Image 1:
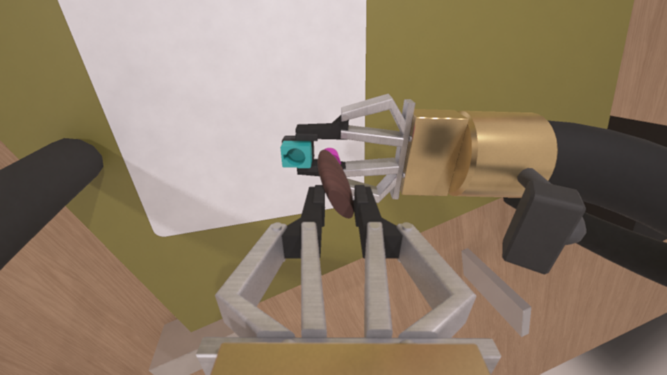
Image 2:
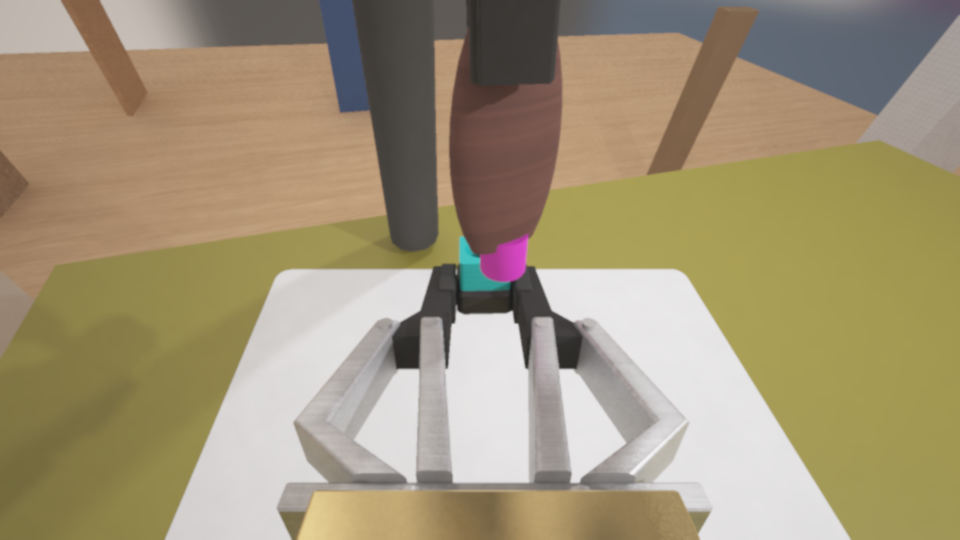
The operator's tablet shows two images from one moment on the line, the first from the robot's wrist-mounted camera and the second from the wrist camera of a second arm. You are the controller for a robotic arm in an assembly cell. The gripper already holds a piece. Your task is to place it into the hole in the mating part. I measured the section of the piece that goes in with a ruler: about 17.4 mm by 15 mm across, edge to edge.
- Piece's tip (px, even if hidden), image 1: [329, 155]
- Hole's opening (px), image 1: [295, 157]
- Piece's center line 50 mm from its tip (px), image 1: [336, 187]
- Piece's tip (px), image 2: [502, 268]
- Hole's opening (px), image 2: [484, 248]
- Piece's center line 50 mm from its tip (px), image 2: [509, 113]
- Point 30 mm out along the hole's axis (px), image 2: [485, 176]
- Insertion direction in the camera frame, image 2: [0.00, 0.88, 0.48]
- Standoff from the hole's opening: 7.0 mm
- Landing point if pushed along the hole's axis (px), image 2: [501, 286]
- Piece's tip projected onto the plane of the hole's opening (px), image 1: [329, 152]
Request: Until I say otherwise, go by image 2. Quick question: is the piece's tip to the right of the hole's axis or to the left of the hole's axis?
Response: Right
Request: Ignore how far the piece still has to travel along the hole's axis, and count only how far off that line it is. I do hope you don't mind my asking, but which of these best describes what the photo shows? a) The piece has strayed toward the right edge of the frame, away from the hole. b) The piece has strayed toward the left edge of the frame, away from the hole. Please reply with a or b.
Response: a
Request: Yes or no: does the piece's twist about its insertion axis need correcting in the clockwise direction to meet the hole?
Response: Yes
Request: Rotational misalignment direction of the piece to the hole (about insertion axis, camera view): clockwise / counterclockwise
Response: counterclockwise
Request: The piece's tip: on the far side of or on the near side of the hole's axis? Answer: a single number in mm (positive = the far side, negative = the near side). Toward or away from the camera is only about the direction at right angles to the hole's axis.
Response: -27.8
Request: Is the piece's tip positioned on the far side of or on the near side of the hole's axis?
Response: Near side
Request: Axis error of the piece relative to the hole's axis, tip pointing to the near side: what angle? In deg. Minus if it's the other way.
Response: -8
